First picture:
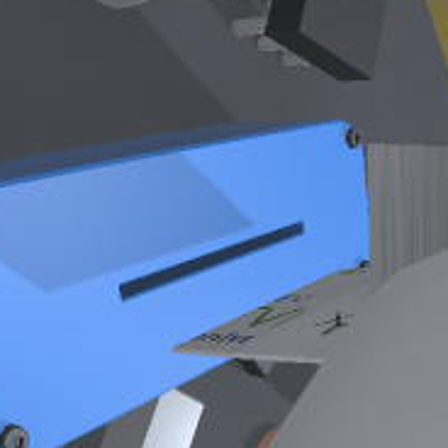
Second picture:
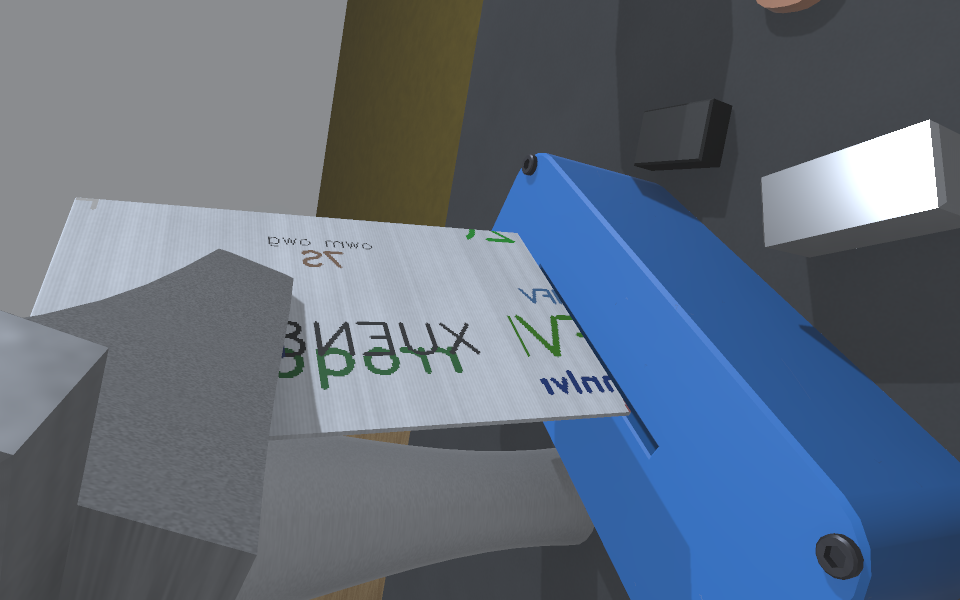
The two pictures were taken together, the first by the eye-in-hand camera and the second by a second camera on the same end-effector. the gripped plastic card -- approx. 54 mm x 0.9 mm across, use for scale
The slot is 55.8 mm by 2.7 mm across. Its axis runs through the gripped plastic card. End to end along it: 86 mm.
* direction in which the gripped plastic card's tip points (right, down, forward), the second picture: [0.91, 0.02, 0.41]
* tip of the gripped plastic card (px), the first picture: (266,305)
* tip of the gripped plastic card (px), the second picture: (564,309)

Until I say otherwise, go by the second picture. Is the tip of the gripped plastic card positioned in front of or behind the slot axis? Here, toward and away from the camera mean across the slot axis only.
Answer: in front
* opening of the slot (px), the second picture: (586,346)
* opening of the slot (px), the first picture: (222,256)

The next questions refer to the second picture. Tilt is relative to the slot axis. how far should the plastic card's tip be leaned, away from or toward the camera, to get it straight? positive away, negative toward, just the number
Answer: +4°

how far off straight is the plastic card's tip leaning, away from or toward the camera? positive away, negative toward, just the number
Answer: -4°
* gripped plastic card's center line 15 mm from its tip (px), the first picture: (322,306)
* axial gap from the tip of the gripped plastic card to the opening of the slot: 11.3 mm
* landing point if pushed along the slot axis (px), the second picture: (608,314)
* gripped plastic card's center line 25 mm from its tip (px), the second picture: (447,306)
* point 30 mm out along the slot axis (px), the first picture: (334,268)
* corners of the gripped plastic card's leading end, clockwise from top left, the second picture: (520,236), (628,405), (625,409), (519,239)
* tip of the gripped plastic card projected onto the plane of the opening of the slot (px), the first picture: (227,299)

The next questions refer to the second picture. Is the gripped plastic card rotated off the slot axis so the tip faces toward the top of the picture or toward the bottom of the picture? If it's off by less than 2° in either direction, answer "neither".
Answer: up
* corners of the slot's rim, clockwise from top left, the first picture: (120,285), (302,221), (303,232), (122,299)

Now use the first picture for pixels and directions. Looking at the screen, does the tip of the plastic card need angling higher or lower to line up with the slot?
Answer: Higher

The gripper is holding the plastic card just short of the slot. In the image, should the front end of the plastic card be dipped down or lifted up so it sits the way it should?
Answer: up
